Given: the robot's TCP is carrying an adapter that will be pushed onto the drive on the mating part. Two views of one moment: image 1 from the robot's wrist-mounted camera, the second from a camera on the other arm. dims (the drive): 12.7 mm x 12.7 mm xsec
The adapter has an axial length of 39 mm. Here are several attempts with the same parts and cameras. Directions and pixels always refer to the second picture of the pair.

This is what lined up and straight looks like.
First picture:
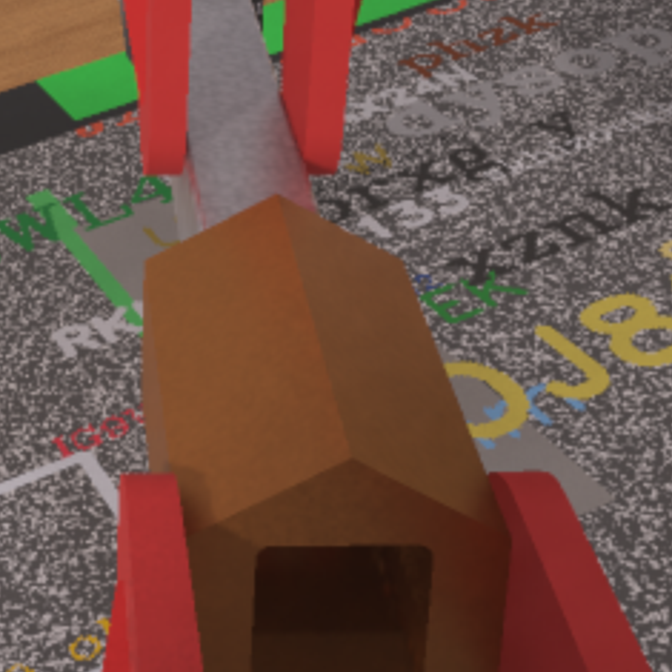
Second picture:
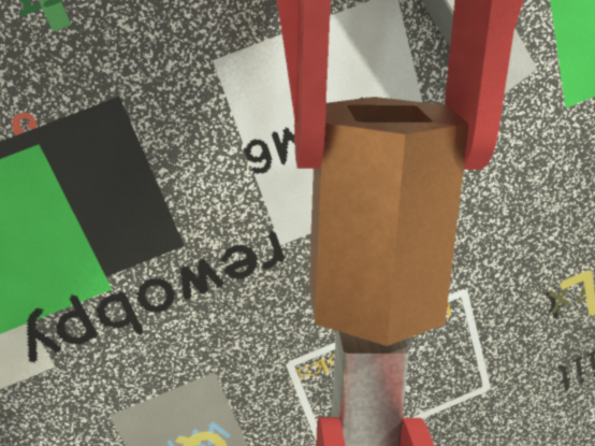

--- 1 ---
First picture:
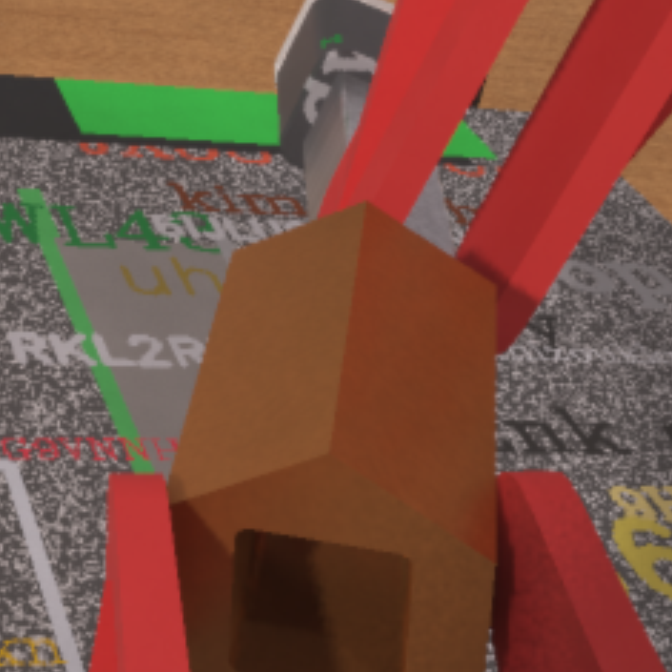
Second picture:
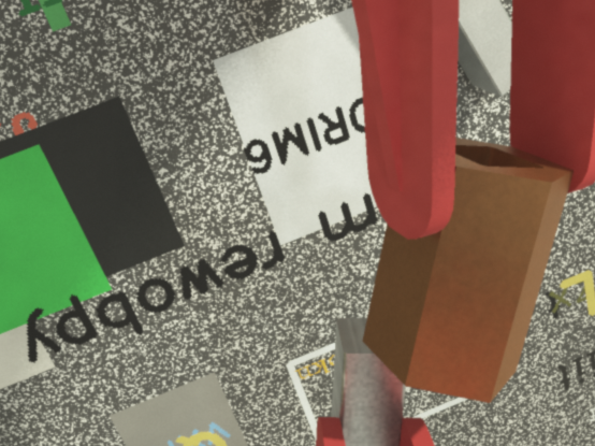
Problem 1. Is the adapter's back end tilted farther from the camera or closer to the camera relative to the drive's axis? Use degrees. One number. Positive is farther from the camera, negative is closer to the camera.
5
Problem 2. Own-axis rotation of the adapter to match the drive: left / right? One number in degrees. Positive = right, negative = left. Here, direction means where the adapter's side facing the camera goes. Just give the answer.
-21
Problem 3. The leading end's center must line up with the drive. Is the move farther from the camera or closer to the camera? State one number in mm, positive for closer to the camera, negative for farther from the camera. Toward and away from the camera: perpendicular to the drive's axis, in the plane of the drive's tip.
-7.2

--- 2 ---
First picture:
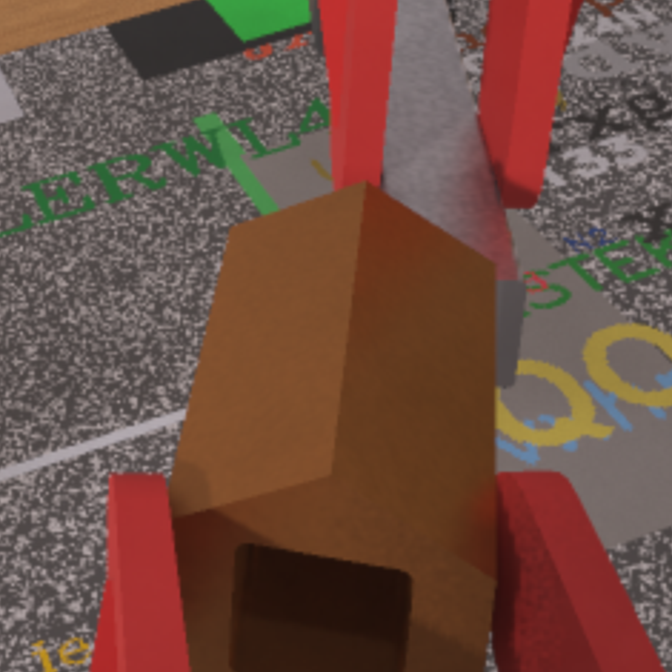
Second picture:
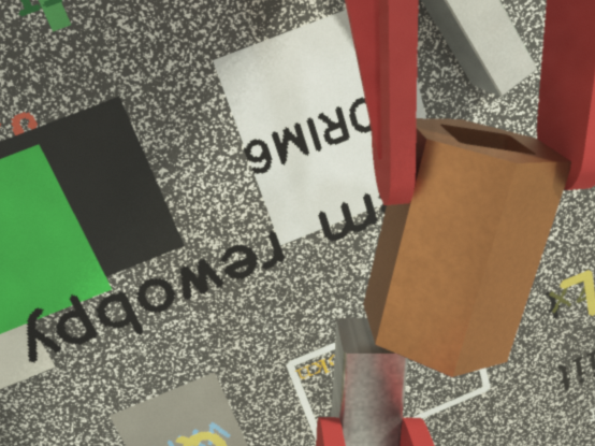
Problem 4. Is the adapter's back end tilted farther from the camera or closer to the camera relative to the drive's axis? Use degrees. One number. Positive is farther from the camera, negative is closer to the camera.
3
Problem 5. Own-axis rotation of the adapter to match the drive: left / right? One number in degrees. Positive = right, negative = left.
0
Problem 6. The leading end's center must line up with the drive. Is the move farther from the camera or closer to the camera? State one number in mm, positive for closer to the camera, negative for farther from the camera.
-2.7

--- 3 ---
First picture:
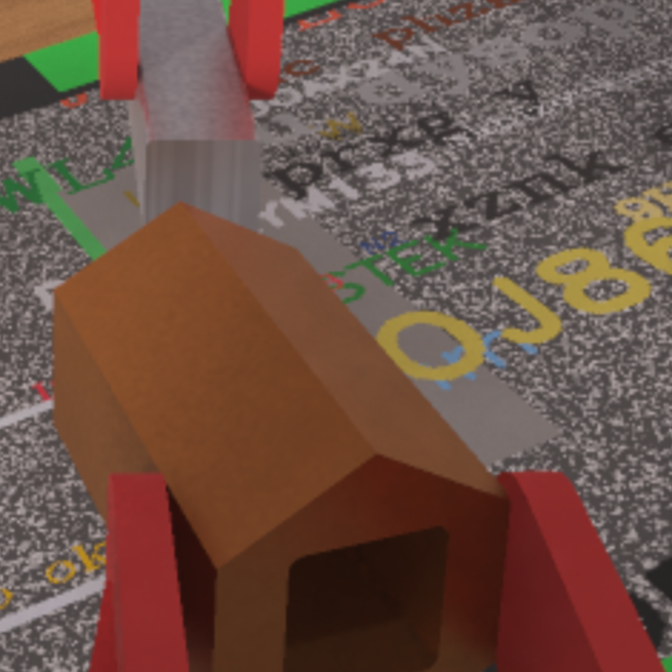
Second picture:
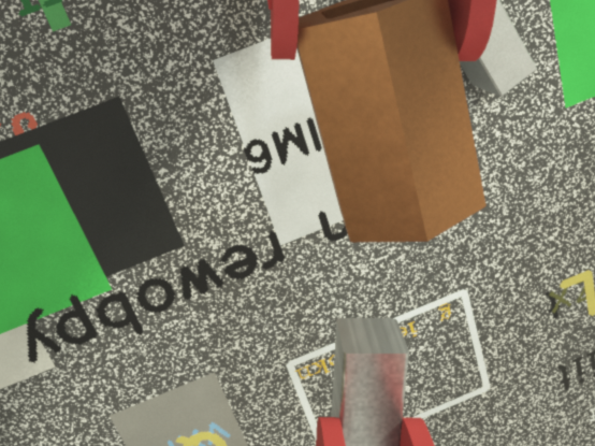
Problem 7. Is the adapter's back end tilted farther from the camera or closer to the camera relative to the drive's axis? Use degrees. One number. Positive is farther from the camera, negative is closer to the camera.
-4
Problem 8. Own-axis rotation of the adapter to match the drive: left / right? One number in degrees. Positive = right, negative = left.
0
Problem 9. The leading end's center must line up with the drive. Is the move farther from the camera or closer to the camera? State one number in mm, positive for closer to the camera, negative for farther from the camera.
1.2

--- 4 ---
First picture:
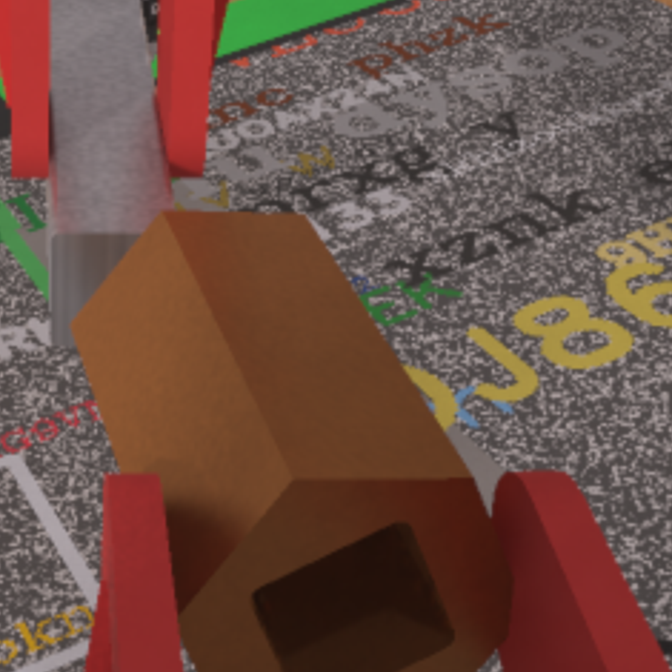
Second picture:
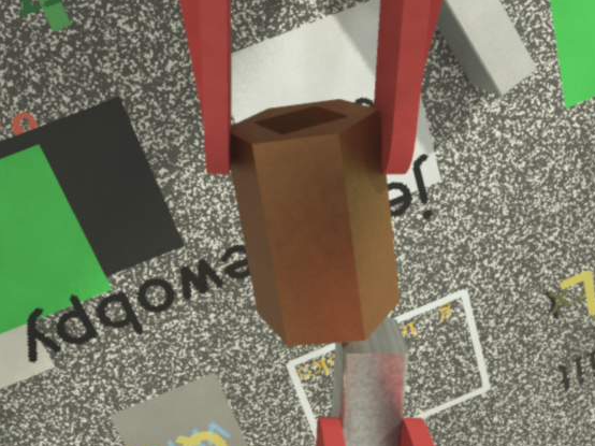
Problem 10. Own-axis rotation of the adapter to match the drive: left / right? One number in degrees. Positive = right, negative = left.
-23

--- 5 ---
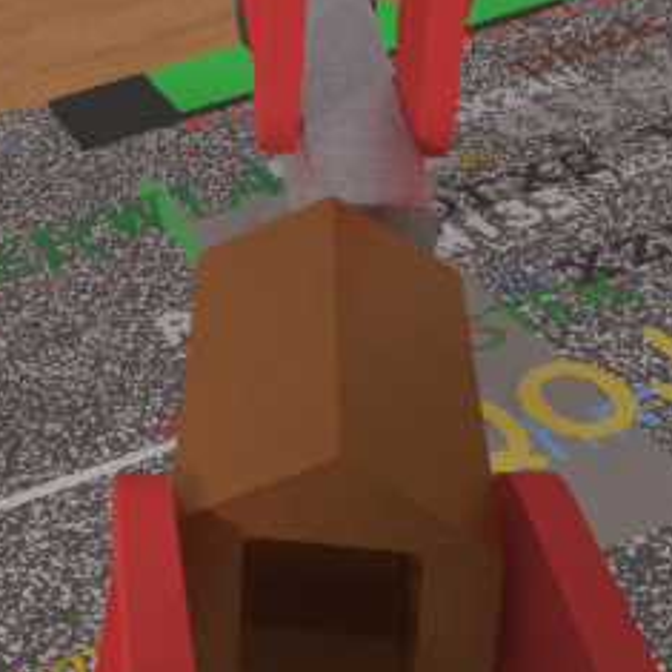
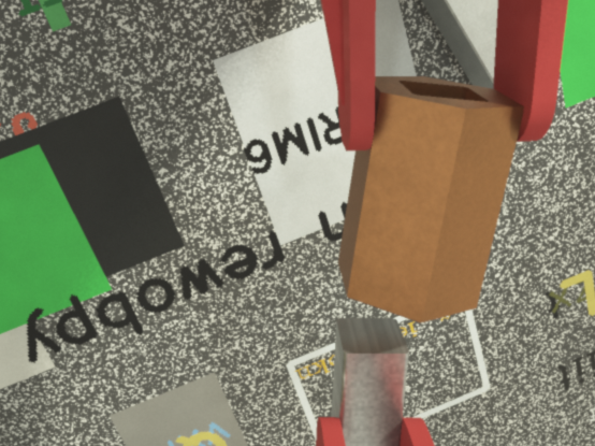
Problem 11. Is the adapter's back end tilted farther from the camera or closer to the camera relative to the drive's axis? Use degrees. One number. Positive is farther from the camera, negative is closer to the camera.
1
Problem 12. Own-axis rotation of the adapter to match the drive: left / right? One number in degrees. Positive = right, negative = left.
0
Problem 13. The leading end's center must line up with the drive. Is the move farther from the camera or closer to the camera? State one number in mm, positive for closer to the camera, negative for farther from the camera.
2.2
